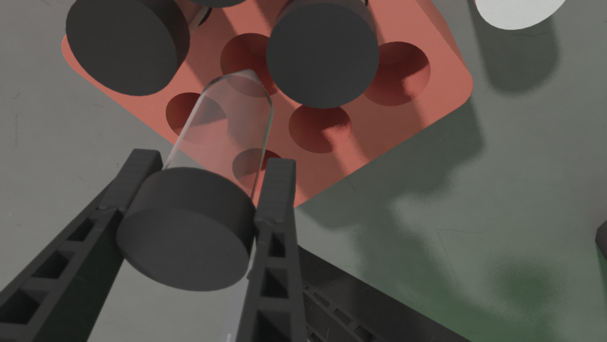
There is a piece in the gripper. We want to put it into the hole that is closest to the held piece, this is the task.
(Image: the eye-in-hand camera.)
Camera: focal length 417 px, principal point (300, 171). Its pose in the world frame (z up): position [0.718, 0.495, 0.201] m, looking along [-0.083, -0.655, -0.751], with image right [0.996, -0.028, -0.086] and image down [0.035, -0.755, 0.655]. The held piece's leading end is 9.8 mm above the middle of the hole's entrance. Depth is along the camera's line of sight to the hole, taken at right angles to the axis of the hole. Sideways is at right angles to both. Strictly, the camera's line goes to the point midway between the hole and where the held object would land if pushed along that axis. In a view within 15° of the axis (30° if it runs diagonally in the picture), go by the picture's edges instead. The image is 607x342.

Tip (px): (248, 76)
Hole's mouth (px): (254, 67)
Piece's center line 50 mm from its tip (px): (217, 161)
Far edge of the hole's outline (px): (244, 94)
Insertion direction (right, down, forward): [0.09, -0.65, 0.75]
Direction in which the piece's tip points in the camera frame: [0.09, -0.65, 0.75]
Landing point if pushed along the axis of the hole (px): (253, 64)
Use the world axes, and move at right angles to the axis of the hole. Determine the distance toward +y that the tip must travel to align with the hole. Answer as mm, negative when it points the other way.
-1.2
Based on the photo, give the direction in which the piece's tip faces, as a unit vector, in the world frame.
[0.00, 0.00, -1.00]
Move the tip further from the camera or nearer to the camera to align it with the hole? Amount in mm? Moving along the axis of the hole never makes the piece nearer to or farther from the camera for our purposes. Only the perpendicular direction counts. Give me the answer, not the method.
Further, 0.9 mm
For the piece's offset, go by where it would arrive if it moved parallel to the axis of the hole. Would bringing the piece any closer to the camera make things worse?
Yes
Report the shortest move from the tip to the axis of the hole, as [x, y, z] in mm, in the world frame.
[0.5, -1.2, 0.0]
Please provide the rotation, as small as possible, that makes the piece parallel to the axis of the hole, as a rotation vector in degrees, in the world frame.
[0, 0, 0]
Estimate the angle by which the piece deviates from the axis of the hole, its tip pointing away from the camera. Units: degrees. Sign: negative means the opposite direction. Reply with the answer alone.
0
